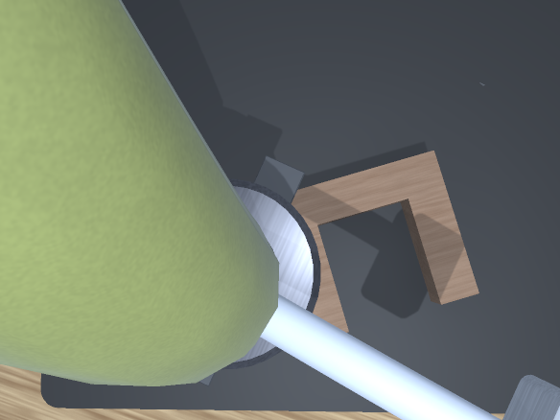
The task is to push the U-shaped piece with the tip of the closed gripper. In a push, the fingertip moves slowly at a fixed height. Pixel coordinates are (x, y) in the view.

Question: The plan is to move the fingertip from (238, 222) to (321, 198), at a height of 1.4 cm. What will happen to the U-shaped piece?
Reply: It slides, and turns clockwise by about 20° (seen from above).
